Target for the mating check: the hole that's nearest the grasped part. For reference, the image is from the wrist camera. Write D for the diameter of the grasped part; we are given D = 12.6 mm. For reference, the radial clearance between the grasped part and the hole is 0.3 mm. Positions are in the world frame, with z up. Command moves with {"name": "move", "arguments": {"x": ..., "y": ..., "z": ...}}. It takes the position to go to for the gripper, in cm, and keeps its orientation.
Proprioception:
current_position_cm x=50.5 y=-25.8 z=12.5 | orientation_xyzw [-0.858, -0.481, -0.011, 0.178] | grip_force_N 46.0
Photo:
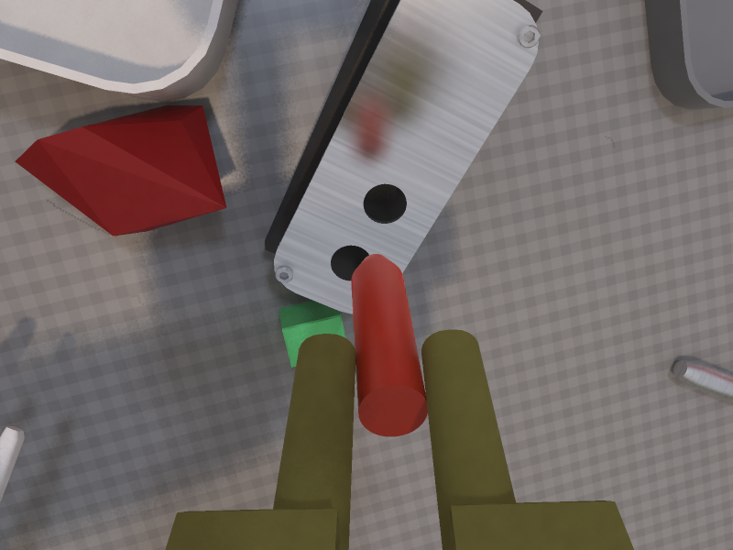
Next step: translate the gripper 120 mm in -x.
{"name": "move", "arguments": {"x": 38.5, "y": -25.8, "z": 12.5}}
